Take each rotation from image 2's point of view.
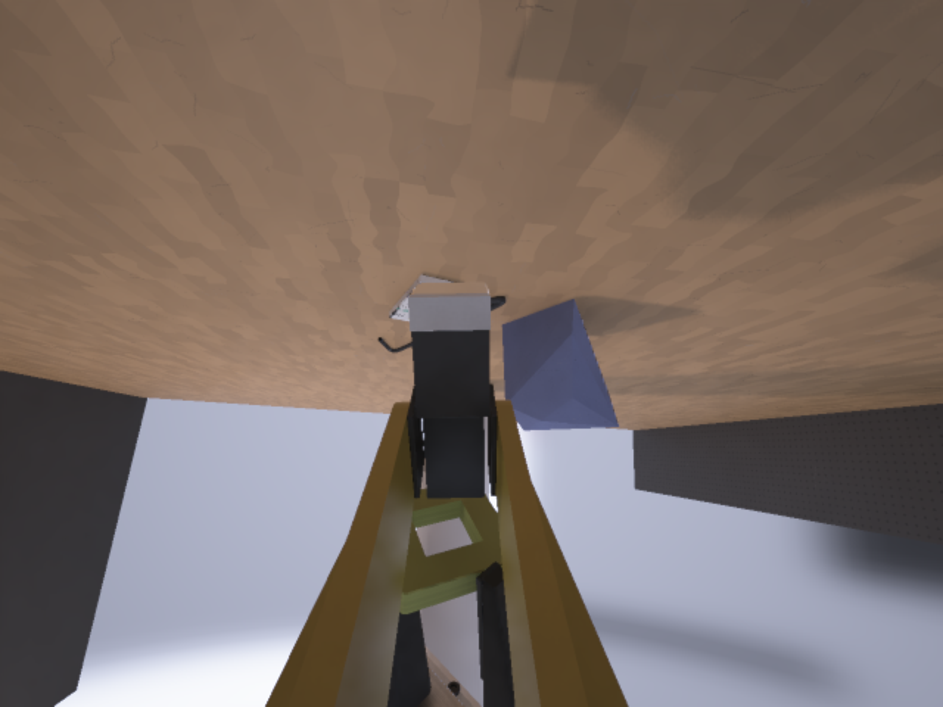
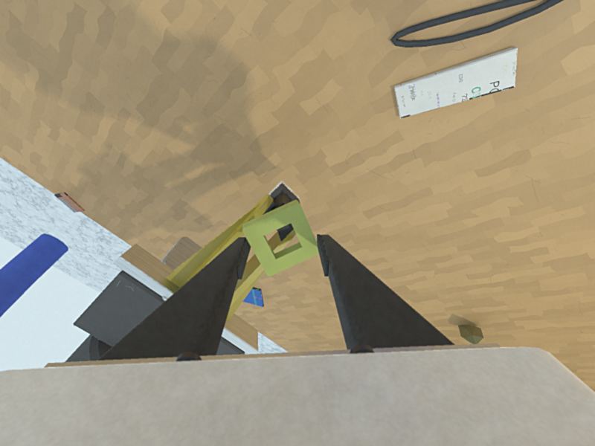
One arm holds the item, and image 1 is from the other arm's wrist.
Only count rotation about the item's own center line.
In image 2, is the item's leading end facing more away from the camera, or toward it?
Away
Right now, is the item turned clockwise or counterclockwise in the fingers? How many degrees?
21 deg counterclockwise
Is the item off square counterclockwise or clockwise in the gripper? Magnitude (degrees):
21 deg counterclockwise
